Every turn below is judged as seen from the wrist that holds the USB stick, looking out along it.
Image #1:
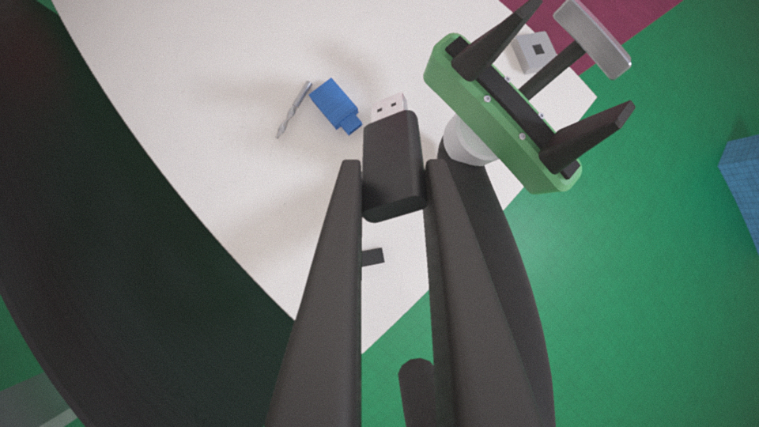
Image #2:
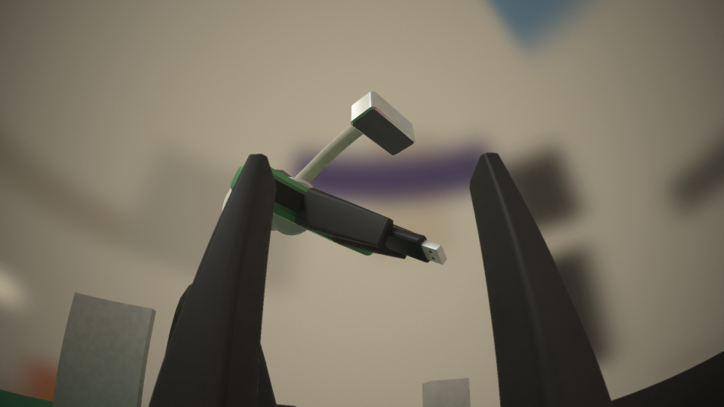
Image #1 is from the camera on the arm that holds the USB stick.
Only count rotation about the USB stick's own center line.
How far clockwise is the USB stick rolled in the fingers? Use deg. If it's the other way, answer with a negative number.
-28
